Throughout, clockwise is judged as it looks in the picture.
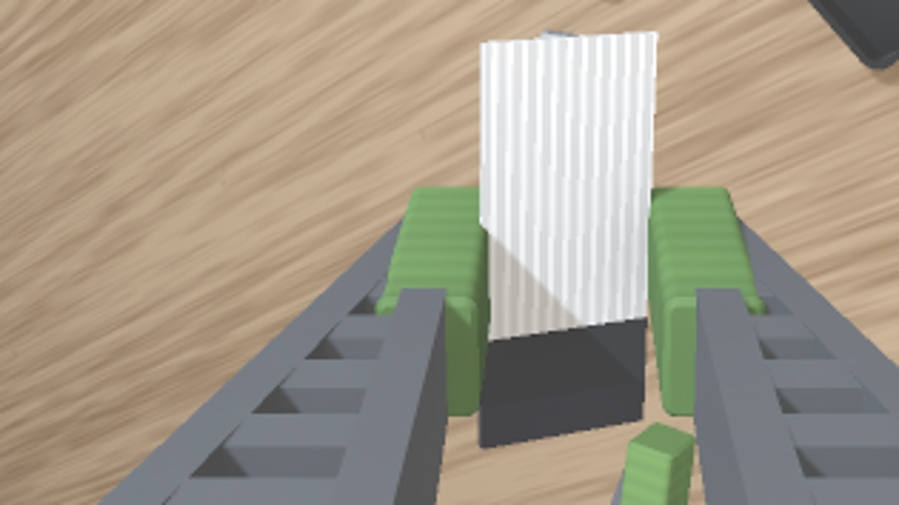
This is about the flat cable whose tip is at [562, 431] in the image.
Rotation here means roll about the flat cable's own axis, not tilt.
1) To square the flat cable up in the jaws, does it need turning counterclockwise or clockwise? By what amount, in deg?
21° clockwise
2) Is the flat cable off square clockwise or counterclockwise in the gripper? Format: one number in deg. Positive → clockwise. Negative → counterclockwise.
-21
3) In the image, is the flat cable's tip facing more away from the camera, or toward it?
Away
